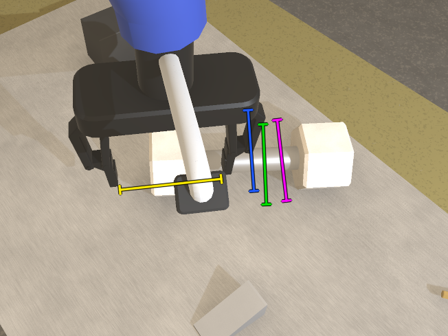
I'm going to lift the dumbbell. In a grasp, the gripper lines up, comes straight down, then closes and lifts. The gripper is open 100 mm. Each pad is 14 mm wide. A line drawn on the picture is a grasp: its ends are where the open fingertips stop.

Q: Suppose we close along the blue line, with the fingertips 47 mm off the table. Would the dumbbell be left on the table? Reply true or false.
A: true
